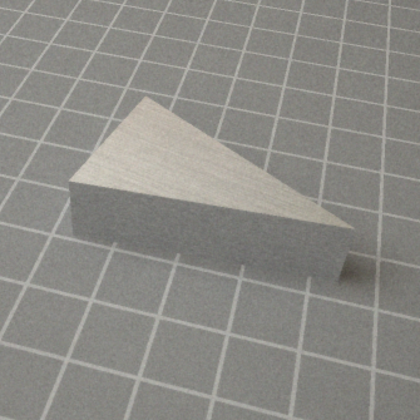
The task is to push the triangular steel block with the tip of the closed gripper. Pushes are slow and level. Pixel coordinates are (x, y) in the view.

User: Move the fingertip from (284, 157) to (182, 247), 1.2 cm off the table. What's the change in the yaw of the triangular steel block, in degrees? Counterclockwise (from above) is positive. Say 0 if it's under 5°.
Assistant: -60
